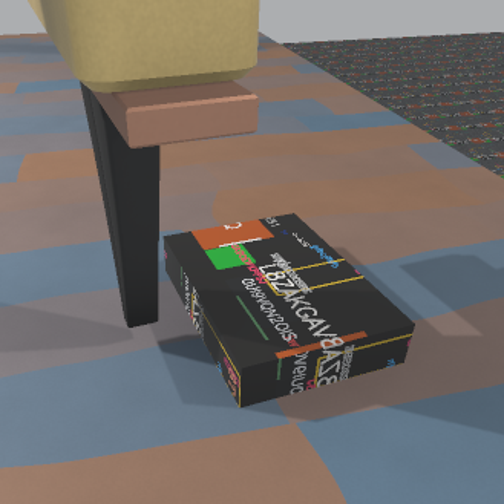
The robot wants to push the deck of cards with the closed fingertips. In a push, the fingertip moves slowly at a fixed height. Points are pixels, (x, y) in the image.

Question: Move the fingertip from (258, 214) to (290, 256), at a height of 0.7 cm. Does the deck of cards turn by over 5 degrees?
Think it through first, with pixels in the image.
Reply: In the image, it goes mostly down.
The center of mass is at (271, 293).
The push's line passes right of the center of mass.
Pushing down, right of the center of mass, turns it clockwise.
Answer: Yes
